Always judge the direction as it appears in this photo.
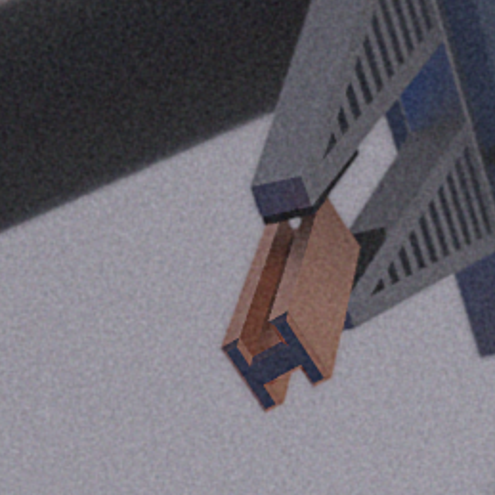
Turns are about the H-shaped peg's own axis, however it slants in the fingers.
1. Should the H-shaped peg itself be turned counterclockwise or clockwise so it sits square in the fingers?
clockwise
